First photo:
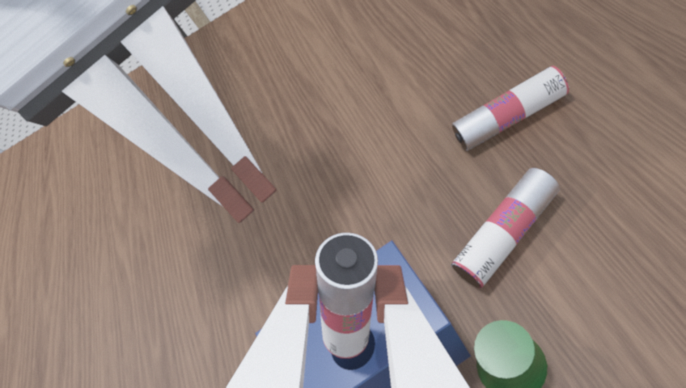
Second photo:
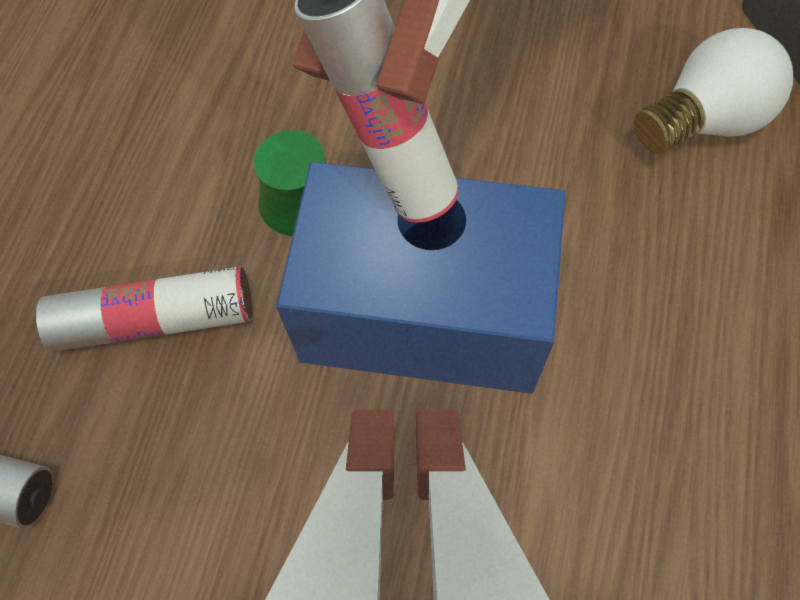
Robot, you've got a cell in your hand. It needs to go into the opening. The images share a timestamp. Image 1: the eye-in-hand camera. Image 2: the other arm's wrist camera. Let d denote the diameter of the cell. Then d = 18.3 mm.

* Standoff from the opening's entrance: 11.5 mm
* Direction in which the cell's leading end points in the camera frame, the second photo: [0.33, 0.57, 0.75]
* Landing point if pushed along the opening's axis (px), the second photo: (426, 218)
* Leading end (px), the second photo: (426, 197)
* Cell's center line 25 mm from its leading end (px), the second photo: (396, 130)
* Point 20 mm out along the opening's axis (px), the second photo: (432, 181)
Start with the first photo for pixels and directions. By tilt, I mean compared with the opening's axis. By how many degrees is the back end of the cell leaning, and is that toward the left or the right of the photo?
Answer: 22°, toward the right.
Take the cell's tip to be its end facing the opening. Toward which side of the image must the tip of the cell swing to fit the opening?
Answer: Right
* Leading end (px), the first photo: (345, 335)
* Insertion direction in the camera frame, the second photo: [0.03, 0.41, 0.91]
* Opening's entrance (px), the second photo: (431, 219)
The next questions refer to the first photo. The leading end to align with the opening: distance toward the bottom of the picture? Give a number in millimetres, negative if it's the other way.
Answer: 0.5
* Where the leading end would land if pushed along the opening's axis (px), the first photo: (355, 344)
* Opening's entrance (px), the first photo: (352, 345)
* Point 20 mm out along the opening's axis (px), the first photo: (334, 330)
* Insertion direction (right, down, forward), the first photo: [0.37, 0.53, 0.76]
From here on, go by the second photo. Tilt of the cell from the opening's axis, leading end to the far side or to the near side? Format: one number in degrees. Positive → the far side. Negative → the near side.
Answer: -12
